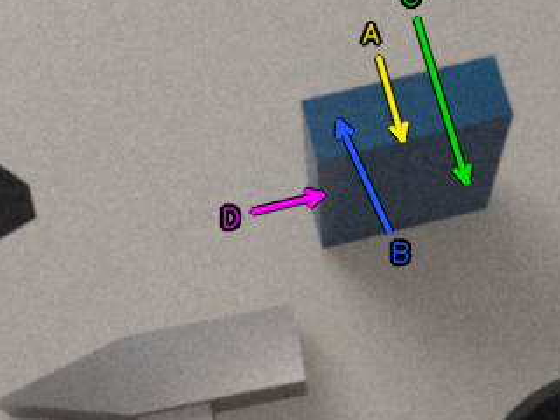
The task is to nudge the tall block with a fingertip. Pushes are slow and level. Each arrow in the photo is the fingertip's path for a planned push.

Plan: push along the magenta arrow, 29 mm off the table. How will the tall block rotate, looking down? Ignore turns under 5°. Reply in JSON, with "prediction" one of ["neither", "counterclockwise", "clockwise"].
{"prediction": "neither"}
